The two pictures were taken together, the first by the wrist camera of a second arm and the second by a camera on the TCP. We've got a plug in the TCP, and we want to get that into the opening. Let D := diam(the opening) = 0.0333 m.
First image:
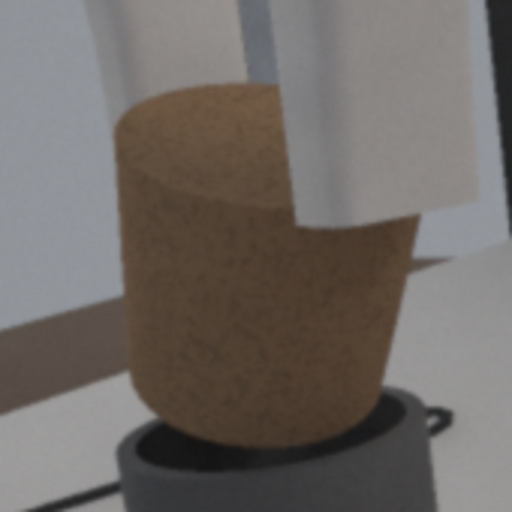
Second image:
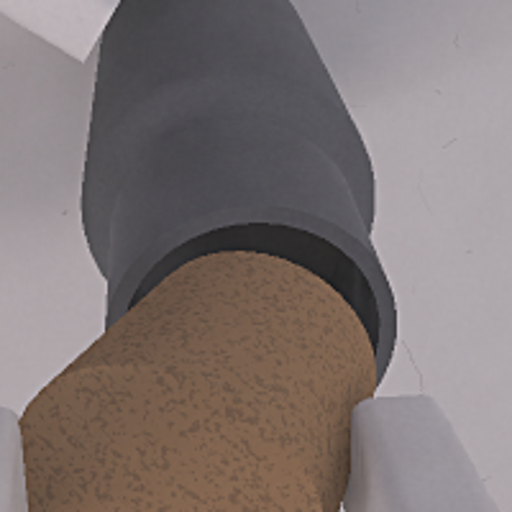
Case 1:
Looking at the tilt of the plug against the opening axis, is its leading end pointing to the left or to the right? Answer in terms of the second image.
right
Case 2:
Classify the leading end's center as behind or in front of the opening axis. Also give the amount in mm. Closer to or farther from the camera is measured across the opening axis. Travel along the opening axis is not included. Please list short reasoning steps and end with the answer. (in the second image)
The second image: leading end at (255, 361), opening at (252, 338)
The first image: leading end at (257, 370), opening at (271, 425)
Let g be the gap along the axis, d the offset away from the second image's camera, and s the offset to the right in the second image
s ≈ -0.1 mm
In the second image it looks 2.9 mm out along the axis: 0.52 g + 0.86 d = 2.9
In the first image it looks 6.7 mm out along the axis: 0.96 g + 0.16 d + 0.22 s = 6.7
Solving: g = 7.2 mm, d = -1.0 mm
=> in front, 1.0 mm
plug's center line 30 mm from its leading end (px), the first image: (275, 141)
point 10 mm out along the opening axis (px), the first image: (260, 346)
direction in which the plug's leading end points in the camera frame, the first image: [-0.11, 0.87, 0.48]
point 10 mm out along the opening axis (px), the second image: (259, 380)
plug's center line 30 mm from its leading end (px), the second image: (162, 506)
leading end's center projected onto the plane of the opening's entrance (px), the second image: (250, 332)
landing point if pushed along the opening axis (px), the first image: (265, 427)
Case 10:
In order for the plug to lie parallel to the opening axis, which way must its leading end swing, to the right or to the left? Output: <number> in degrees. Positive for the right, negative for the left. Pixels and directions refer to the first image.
11
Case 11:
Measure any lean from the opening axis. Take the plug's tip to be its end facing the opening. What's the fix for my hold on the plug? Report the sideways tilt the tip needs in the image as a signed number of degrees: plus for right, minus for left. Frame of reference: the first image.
11°
